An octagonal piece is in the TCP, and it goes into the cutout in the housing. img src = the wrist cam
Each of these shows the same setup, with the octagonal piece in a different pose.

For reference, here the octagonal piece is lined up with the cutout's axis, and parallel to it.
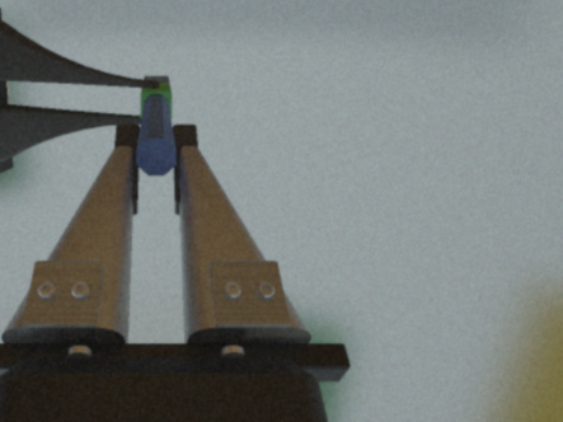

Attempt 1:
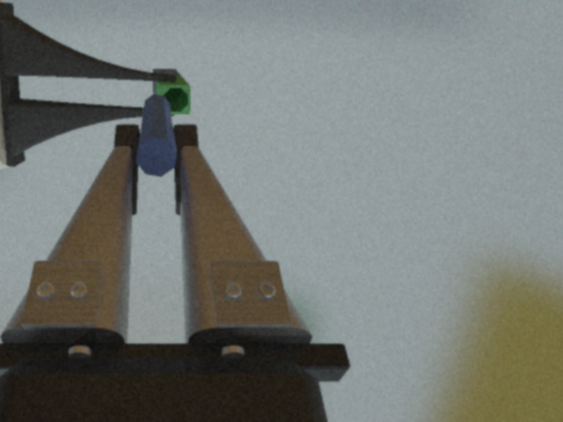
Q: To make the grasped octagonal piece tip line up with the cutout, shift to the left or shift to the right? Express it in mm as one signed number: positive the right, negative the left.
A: 10.2

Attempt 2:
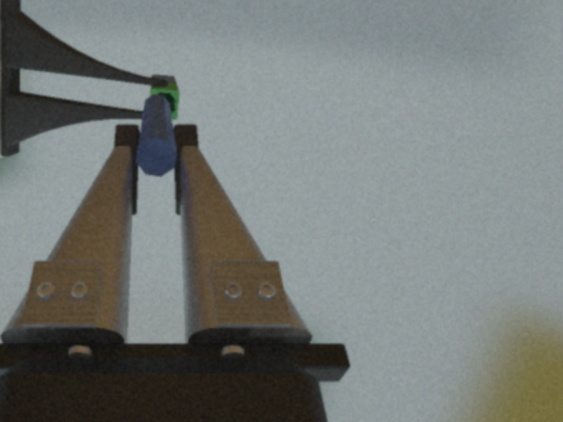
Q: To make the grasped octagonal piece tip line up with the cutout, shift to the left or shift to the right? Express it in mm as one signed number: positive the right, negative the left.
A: 3.8

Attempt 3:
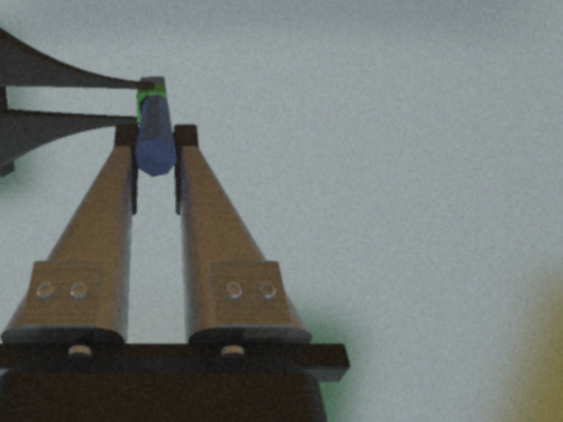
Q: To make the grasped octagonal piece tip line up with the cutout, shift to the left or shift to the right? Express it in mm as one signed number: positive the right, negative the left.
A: -2.0

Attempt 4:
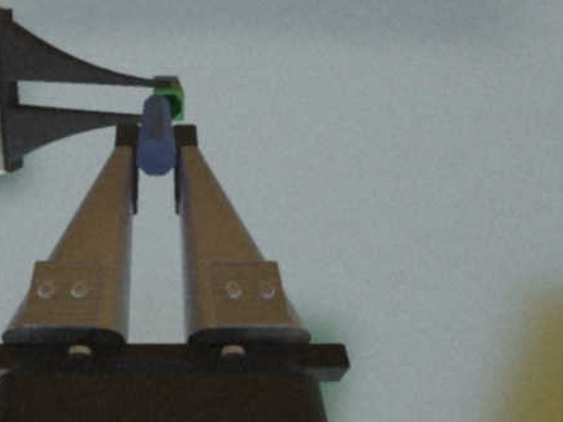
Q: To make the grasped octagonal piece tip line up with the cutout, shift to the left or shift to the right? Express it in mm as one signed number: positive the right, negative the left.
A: 5.9

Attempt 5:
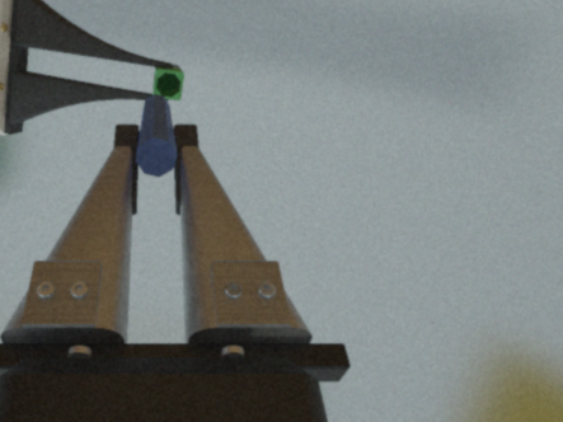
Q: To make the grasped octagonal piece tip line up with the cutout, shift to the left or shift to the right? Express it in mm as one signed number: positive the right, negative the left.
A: 6.3
